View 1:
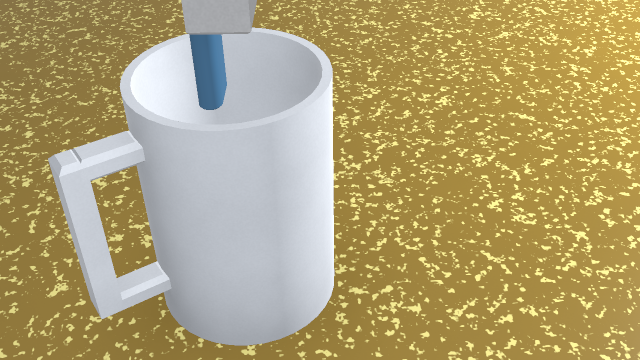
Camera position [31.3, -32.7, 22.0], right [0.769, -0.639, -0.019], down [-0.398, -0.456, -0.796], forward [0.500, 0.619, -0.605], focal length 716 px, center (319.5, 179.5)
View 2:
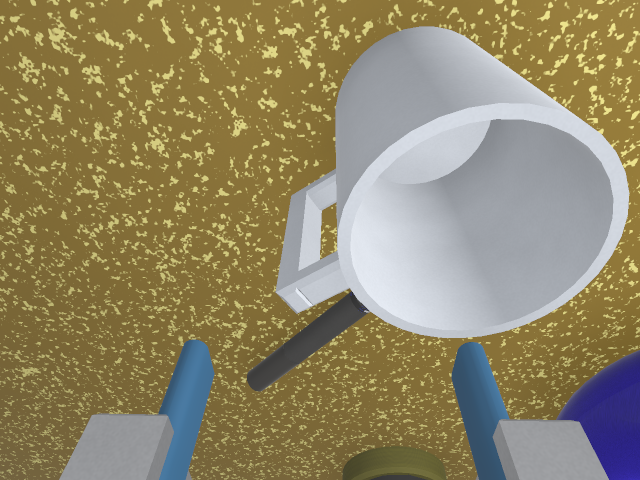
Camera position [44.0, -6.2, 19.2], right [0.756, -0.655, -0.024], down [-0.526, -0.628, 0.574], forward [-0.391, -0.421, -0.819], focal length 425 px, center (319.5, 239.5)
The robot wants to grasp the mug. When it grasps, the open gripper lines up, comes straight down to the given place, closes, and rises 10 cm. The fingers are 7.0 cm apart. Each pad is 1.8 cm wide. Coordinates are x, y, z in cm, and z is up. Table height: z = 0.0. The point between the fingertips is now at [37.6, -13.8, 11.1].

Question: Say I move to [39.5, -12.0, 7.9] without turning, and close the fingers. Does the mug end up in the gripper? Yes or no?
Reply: Yes

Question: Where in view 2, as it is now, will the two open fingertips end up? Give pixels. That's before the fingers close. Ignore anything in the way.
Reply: [229, 224] and [450, 224]

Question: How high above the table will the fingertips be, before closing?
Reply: 7.9 cm

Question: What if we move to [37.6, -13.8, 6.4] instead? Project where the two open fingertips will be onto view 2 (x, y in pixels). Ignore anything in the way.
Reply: [239, 260] and [423, 261]

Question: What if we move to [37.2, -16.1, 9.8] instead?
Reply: [264, 368] and [470, 371]
